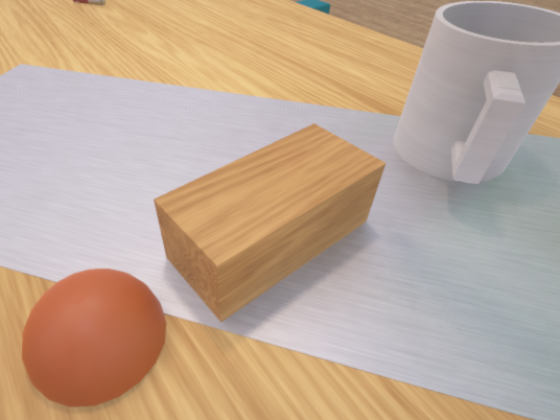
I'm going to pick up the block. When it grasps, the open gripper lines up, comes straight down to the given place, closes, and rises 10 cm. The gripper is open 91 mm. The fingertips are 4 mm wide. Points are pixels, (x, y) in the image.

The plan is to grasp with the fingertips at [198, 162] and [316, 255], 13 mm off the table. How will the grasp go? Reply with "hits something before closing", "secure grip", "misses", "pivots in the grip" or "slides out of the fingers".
secure grip
